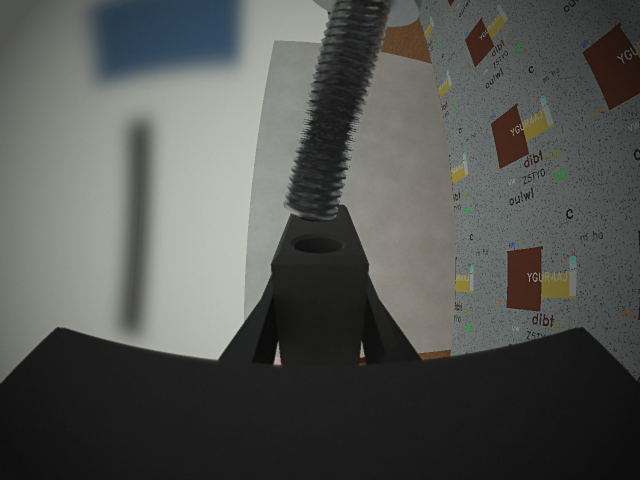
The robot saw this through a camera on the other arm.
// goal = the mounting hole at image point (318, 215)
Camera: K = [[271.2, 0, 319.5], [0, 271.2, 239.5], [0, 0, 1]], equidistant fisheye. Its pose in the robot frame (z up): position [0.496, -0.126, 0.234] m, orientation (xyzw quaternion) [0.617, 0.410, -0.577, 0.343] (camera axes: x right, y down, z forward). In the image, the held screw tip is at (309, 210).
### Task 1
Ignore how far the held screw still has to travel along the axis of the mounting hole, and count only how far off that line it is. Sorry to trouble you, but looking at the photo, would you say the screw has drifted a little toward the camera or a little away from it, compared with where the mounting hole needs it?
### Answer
toward

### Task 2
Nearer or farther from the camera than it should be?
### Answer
nearer

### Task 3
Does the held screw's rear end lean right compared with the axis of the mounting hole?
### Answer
Yes

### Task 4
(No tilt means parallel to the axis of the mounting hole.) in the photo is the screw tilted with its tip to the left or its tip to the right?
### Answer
left

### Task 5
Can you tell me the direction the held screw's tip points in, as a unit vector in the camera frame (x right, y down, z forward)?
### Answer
[-0.23, 0.89, 0.39]

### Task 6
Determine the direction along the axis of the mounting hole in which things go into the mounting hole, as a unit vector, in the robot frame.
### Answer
[0.70, -0.71, -0.08]

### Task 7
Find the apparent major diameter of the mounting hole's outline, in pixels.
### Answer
36 px

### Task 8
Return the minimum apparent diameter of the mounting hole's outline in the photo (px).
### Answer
9 px

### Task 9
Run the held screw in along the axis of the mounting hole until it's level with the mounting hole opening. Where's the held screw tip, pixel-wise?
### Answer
(309, 257)

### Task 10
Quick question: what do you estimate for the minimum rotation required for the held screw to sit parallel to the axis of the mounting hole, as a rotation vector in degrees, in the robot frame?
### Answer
[10, 9, 4]

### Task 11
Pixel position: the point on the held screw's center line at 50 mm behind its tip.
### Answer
(353, 37)

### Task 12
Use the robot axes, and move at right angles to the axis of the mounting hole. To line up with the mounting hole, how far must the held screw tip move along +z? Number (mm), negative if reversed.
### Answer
-5.9

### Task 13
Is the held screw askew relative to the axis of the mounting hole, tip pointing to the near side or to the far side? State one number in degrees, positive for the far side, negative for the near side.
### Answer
4

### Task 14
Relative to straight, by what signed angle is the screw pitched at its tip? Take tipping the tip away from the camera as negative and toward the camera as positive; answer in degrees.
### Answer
-4°
